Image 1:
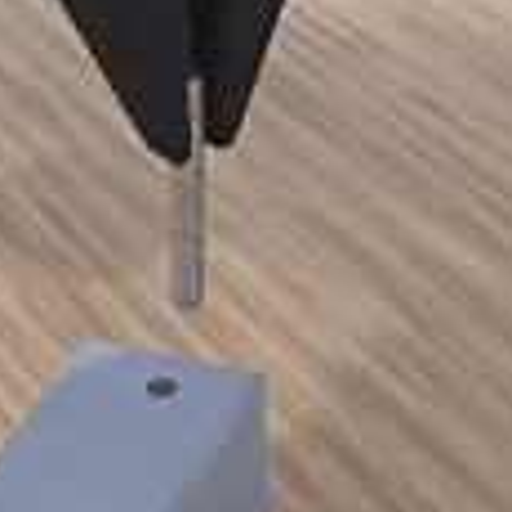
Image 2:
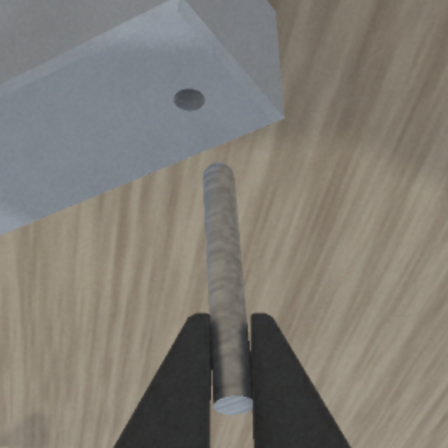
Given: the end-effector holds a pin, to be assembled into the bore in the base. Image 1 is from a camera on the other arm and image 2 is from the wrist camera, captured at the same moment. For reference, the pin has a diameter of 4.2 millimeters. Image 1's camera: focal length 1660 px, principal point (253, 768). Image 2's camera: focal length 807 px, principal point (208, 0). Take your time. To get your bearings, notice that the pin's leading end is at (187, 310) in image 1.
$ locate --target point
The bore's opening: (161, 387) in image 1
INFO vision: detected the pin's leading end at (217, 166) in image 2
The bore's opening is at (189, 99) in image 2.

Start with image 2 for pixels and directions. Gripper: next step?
Swing the pin's tail end 3° to the left, pivoting on its tip. Shift the pin 4 mm to the left and 1 mm nearer to the camera. Then slide it straight in.
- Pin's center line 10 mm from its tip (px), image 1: (187, 237)
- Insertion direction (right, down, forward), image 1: [0.02, 0.68, 0.73]
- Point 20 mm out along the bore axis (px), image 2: (184, 221)
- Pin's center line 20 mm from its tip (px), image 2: (227, 309)
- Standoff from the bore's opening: 11 mm
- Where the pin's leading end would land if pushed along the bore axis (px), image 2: (217, 106)
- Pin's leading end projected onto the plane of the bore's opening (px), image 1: (191, 381)

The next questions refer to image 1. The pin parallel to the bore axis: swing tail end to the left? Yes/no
Yes
